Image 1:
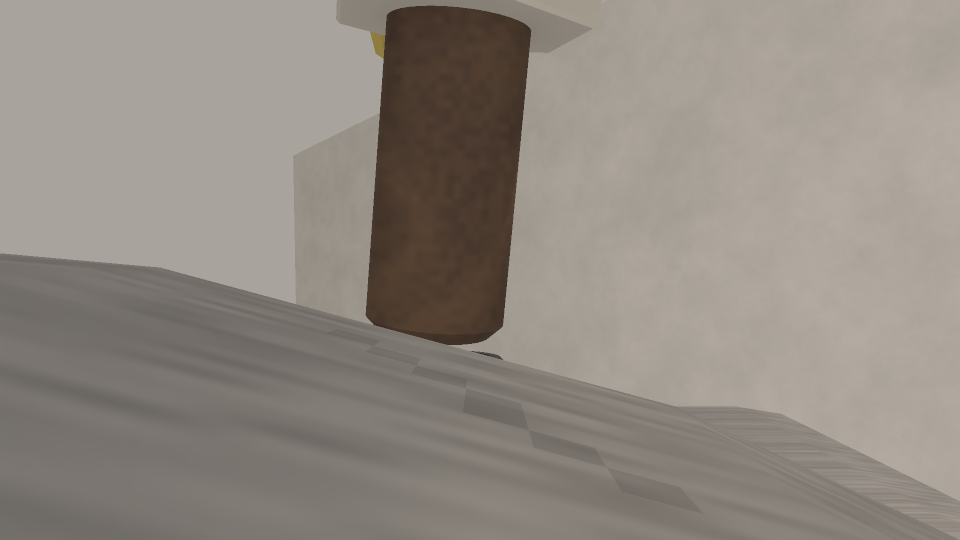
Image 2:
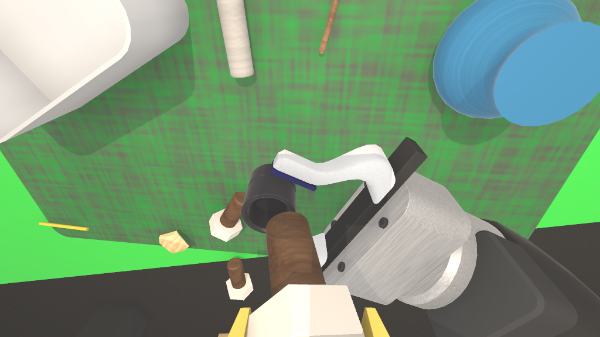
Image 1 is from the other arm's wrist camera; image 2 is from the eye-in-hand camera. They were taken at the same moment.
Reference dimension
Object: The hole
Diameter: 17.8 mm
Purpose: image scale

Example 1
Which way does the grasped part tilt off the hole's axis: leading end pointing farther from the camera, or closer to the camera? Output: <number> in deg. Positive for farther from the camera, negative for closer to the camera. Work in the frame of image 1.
+9
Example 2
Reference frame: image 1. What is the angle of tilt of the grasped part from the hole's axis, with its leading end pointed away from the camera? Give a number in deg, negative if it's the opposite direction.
+9
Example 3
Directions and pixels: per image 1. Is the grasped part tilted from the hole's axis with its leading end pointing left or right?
left
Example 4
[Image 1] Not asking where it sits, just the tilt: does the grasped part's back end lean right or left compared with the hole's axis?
right
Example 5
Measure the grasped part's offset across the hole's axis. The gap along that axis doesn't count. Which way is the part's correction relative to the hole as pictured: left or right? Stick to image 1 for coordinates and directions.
Left
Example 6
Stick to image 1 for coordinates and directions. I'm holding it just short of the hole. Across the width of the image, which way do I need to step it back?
To the left.
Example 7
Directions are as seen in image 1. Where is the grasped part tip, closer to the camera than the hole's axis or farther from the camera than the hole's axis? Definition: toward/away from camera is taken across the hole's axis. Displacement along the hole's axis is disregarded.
closer
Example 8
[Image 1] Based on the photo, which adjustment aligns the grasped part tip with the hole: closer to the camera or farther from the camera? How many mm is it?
7.7 mm farther
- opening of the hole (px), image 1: x=421, y=357
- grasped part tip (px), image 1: x=433, y=331
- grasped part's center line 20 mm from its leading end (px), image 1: x=446, y=173
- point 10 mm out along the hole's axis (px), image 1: x=421, y=285
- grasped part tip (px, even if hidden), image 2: x=286, y=225
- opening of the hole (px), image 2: x=268, y=215
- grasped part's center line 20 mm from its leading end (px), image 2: x=294, y=265
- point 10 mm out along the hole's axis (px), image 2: x=266, y=233
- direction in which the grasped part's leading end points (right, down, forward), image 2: [-0.17, -0.53, 0.83]
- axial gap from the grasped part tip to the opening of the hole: 4.2 mm
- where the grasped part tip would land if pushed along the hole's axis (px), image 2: x=287, y=218
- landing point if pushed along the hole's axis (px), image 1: x=433, y=363
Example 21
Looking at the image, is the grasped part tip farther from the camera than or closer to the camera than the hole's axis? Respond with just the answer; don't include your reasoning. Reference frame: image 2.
farther
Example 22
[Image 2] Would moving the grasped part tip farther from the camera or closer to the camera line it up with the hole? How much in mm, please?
0.7 mm closer
